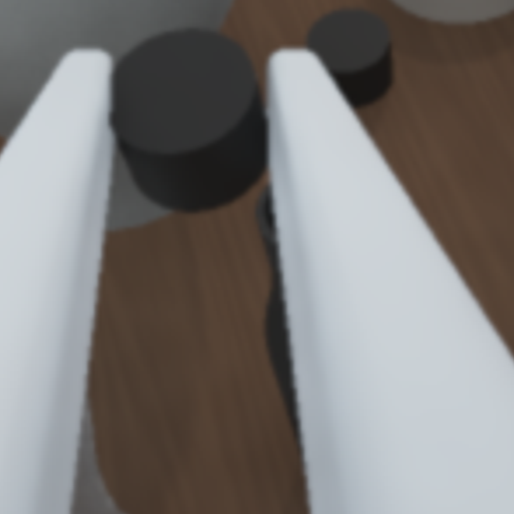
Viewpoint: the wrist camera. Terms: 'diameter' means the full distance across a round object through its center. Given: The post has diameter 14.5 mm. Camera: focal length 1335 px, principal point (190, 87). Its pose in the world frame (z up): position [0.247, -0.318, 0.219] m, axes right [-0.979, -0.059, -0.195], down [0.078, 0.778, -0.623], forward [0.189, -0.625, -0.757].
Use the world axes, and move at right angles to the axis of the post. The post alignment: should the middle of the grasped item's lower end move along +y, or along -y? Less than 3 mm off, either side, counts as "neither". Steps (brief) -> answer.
Move right ≈ 11.8 mm, along [-0.97, -0.25, 0.00]
Move to the far side ≈ 1.7 mm, along [0.25, -0.97, 0.00]
y: 11.8 × -0.25 + 1.7 × -0.97 = -4.6 mm
=> -y

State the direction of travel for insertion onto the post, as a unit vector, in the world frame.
[0.00, 0.00, -1.00]

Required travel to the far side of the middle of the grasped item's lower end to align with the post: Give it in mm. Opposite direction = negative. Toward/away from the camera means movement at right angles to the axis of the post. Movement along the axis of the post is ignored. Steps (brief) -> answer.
Lower end at (200, 151), post at (304, 207)
Gap along the axis ≈ 21.5 mm
Pushed straight on, it lands at (228, 238)
Its miss has a component of 9.8 px to the near side
Scale that way ≈ 5.7 px/mm
Offset = 9.8 / 5.7 = 1.7 mm
=> 1.7

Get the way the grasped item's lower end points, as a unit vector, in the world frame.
[-0.01, -0.03, -1.00]

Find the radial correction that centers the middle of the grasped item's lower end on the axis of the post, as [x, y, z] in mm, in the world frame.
[-11.0, -4.6, 0.0]

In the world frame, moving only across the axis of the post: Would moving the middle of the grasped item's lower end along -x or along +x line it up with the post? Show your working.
Move right ≈ 11.8 mm, along [-0.97, -0.25, 0.00]
Move to the far side ≈ 1.7 mm, along [0.25, -0.97, 0.00]
x: 11.8 × -0.97 + 1.7 × 0.25 = -11.0 mm
=> -x
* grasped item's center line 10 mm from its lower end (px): (185, 107)
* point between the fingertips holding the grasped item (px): (190, 98)
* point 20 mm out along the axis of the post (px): (284, 124)
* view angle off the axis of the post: 35°
